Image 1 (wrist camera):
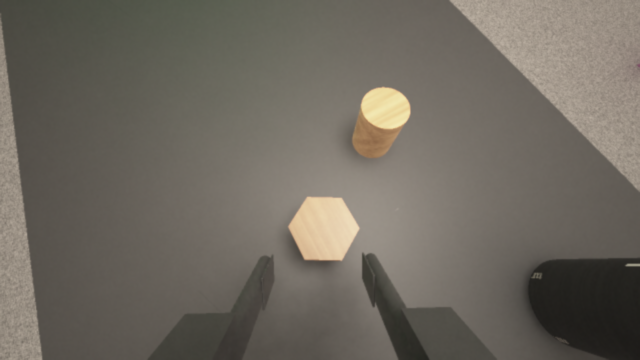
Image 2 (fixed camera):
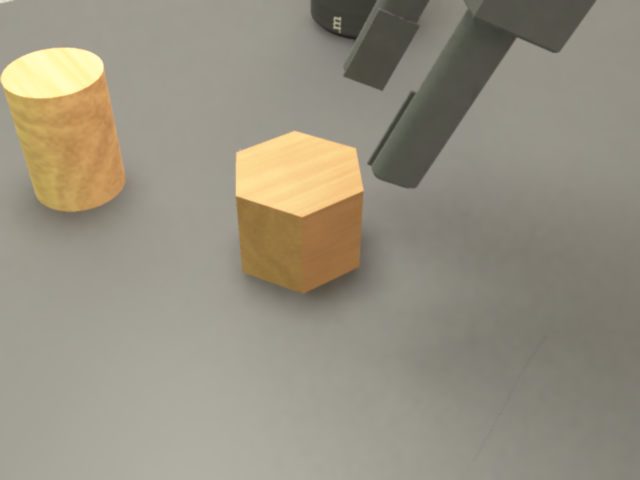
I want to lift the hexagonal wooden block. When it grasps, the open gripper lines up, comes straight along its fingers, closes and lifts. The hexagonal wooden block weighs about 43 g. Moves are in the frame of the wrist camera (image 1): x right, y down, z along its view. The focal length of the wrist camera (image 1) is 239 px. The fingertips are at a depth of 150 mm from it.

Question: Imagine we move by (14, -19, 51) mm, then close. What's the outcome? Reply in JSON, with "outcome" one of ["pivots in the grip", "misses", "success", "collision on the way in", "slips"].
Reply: {"outcome": "collision on the way in"}

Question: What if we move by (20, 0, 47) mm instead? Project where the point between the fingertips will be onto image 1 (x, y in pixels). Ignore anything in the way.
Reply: (343, 245)

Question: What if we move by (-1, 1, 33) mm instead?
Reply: (316, 252)

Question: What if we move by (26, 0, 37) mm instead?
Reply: (352, 249)

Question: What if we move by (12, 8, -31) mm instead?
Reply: (341, 304)

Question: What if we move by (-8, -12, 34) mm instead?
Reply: (307, 234)

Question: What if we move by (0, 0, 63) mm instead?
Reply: (319, 240)
